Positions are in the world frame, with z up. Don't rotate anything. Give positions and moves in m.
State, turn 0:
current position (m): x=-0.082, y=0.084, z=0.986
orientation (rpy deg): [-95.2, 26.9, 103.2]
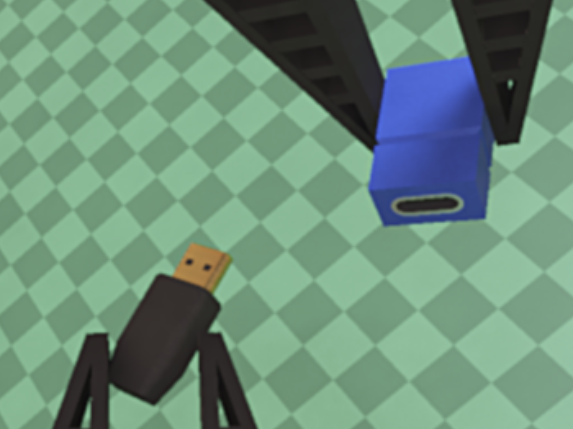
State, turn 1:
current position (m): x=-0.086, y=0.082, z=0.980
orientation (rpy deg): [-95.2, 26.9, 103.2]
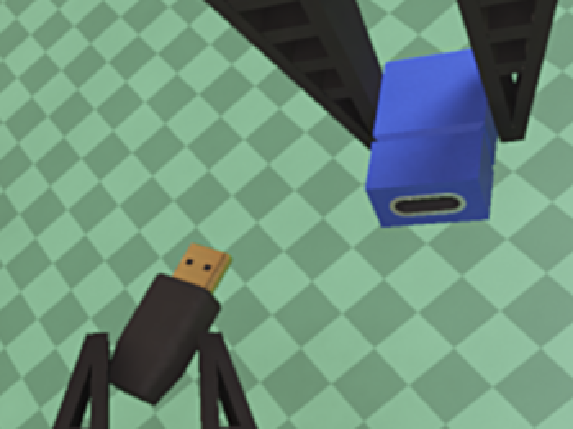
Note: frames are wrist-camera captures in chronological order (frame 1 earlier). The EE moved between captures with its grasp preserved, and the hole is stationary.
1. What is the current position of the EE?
x=-0.086, y=0.082, z=0.980
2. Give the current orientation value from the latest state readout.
[-95.2, 26.9, 103.2]
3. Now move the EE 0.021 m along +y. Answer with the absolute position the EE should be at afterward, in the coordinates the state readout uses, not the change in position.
x=-0.086, y=0.103, z=0.980
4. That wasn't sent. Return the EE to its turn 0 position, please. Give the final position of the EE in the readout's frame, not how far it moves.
x=-0.082, y=0.084, z=0.986
